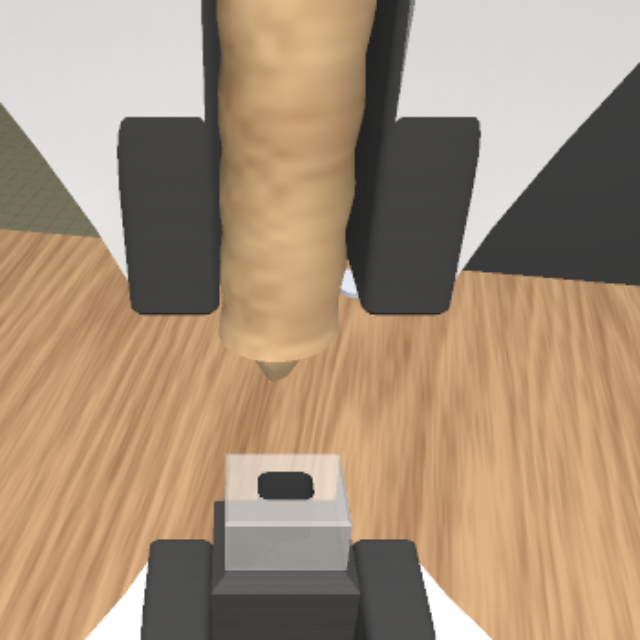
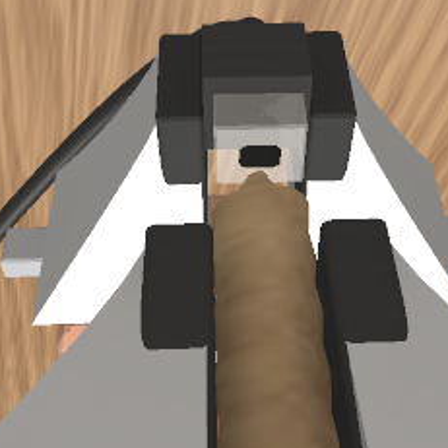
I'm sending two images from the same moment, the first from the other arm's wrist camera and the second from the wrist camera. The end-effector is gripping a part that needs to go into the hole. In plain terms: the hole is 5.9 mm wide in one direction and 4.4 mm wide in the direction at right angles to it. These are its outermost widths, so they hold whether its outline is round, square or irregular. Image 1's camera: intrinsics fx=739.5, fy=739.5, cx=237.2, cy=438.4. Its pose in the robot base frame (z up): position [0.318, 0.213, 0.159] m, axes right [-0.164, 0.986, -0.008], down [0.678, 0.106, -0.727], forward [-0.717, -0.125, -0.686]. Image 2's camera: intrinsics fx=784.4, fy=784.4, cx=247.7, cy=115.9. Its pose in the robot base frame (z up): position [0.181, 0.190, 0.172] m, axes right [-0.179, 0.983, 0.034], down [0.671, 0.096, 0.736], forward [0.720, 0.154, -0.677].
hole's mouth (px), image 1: (285, 485)
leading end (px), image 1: (276, 375)
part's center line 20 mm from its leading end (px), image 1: (286, 191)
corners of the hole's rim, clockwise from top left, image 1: (257, 471), (311, 471), (315, 499), (258, 499)
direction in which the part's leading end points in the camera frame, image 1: [-0.01, 0.74, 0.68]
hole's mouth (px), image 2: (259, 156)
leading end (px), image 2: (256, 175)
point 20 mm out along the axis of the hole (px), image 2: (268, 273)
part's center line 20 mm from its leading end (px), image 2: (267, 318)
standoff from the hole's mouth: 9.7 mm
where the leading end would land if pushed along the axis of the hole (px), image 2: (253, 123)
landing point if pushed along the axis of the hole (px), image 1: (273, 447)

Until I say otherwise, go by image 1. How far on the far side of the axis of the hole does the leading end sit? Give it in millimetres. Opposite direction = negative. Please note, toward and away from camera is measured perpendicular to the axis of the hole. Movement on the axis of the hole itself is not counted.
6.3

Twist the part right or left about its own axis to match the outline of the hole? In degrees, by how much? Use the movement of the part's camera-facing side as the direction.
32° left

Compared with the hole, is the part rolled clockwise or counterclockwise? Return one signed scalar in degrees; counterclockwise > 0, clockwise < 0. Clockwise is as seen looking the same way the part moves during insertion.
32

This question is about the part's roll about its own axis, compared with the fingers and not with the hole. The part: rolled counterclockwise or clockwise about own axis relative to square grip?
counterclockwise

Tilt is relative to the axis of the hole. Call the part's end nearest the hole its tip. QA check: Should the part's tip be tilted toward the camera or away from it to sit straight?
The tip should be tilted 4° toward the camera.

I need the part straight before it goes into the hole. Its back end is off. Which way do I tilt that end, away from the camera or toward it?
Away from the camera.

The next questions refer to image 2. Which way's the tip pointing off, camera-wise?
Toward the camera.

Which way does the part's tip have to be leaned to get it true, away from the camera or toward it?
Away

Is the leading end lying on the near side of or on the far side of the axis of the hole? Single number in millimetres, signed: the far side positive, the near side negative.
-6.5

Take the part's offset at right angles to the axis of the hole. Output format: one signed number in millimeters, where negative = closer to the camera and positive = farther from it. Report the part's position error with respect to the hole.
-6.5
